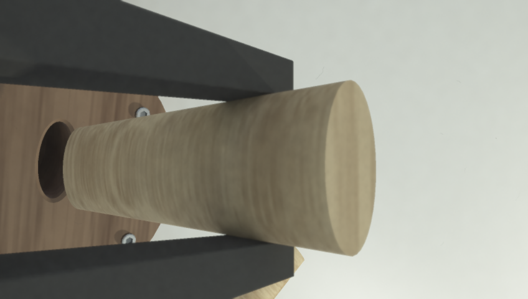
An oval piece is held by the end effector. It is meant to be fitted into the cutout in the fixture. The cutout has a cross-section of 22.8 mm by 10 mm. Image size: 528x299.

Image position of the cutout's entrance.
(57, 161)

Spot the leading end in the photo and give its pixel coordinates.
(80, 168)

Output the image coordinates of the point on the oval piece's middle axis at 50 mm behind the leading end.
(168, 168)

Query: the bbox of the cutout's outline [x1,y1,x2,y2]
[38, 122, 75, 198]

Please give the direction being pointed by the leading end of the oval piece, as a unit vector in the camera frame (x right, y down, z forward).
[-0.62, 0.03, 0.78]

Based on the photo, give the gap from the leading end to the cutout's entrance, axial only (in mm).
12.5 mm

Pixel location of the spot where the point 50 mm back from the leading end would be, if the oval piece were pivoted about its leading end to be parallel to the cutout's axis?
(167, 227)

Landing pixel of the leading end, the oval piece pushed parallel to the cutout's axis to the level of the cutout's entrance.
(65, 158)

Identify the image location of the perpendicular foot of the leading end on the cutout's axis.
(71, 171)

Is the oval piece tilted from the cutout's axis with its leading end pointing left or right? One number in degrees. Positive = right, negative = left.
-2

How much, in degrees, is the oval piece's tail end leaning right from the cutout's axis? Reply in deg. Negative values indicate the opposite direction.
2

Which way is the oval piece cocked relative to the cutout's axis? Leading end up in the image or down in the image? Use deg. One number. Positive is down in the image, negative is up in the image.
14

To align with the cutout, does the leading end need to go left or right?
Left

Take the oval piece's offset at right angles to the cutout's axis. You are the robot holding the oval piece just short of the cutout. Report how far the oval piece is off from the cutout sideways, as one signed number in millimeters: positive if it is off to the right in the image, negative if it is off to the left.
+2.4 mm

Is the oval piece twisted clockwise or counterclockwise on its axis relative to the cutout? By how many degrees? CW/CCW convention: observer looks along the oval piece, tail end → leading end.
0°
